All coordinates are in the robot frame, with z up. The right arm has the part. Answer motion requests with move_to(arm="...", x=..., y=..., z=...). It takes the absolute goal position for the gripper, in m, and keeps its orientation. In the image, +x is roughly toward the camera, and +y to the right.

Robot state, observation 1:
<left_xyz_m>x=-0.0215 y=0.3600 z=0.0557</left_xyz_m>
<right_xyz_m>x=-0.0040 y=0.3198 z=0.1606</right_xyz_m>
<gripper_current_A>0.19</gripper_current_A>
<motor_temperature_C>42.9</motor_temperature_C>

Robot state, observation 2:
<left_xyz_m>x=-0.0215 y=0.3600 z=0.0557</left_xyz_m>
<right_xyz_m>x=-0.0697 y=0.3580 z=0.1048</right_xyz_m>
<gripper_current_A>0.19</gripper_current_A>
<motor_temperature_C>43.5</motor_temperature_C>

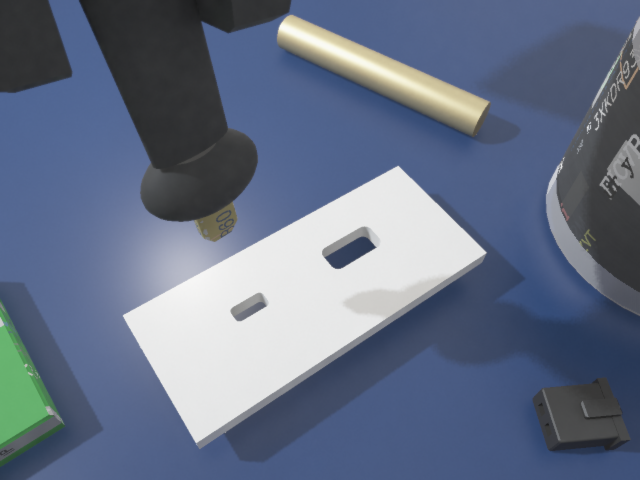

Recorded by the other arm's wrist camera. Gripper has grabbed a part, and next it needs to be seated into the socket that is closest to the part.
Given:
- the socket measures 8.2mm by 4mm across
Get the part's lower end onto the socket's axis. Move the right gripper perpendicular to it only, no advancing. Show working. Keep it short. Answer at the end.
Now at x=-0.0697 y=0.3580 z=0.1048
Move by x=0.0034 y=0.0034 z=0.0000
x: -0.0697 + 0.0034 = -0.0663
y: 0.3580 + 0.0034 = 0.3614
z: 0.1048 + 0.0000 = 0.1048
Answer: move_to(arm="right", x=-0.0663, y=0.3614, z=0.1048)
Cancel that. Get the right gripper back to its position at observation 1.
move_to(arm="right", x=-0.0040, y=0.3198, z=0.1606)
